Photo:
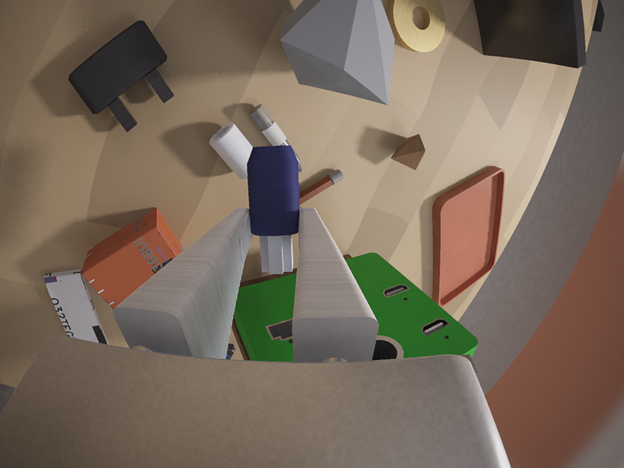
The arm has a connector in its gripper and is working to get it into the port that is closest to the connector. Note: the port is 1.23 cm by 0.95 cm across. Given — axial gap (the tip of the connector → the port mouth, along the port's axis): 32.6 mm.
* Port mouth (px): (283, 328)
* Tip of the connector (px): (278, 269)
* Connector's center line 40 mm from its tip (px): (272, 164)
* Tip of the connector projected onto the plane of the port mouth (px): (282, 327)
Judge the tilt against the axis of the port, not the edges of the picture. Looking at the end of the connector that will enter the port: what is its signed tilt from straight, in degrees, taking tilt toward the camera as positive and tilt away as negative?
14°
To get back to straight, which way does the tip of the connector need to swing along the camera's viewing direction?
Away from the camera
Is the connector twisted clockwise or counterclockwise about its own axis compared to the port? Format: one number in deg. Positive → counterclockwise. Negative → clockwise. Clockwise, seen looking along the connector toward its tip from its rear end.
-25
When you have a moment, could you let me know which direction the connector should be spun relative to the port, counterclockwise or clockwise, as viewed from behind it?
Counterclockwise
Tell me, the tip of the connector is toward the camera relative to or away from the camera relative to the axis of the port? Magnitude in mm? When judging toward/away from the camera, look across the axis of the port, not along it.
Away, 0.6 mm
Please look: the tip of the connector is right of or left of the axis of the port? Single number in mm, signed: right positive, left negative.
-0.3
